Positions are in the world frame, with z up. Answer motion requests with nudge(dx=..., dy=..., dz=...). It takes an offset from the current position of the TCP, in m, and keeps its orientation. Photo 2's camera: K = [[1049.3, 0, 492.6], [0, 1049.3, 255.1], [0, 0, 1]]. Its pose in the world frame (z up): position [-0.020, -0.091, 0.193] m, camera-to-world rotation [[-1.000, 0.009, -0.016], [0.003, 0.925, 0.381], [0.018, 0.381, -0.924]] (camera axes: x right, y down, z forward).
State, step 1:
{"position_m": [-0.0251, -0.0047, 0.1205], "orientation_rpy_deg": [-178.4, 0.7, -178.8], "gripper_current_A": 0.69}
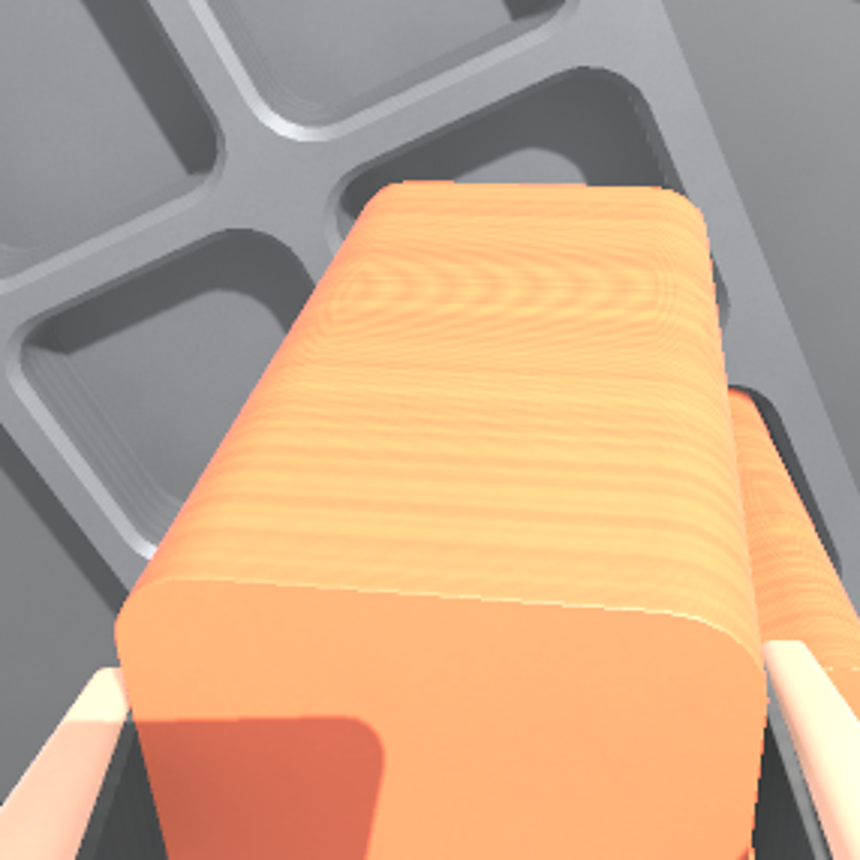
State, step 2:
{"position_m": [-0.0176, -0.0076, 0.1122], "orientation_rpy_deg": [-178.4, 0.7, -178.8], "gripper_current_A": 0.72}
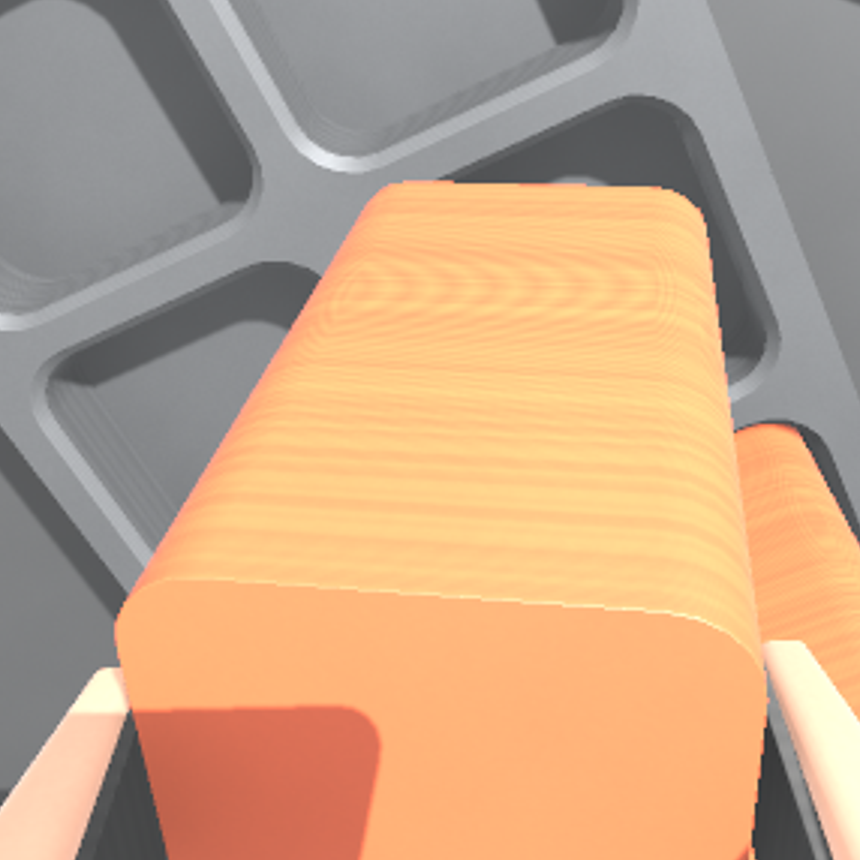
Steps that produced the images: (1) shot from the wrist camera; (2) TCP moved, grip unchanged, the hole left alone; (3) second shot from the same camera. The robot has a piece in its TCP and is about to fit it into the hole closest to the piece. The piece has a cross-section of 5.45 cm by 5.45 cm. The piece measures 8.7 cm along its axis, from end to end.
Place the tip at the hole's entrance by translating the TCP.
nudge(dx=-0.0083, dy=-0.0008, dz=-0.0120)
